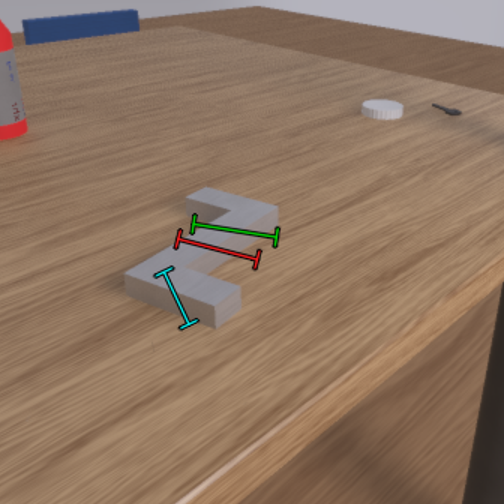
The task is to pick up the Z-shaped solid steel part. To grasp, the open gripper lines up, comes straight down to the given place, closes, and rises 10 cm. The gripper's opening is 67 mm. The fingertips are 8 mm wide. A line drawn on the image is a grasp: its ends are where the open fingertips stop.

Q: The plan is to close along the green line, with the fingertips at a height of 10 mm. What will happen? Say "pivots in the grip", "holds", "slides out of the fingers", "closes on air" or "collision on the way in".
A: pivots in the grip
